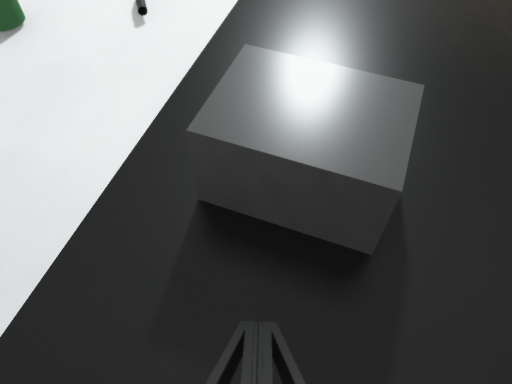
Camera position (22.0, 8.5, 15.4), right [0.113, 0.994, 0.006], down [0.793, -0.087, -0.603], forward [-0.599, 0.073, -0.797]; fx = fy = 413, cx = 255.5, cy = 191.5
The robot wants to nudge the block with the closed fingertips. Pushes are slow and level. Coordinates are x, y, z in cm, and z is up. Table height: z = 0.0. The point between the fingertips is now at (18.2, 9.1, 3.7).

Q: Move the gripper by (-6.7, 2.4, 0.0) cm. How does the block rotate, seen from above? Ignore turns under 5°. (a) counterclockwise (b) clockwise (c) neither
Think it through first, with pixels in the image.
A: The push goes from (258, 332) to (301, 151).
In the image, it goes mostly up.
The center of mass is at (305, 145). Projected to the push's height, it's at (309, 118).
The push's line passes through the center of mass.
Pushing up, through the center of mass, slides it with almost no turn.
Answer: c

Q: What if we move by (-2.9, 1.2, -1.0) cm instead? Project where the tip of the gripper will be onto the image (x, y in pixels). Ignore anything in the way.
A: (283, 254)

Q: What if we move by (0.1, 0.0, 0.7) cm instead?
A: (259, 328)

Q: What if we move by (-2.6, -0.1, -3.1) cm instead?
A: (246, 292)
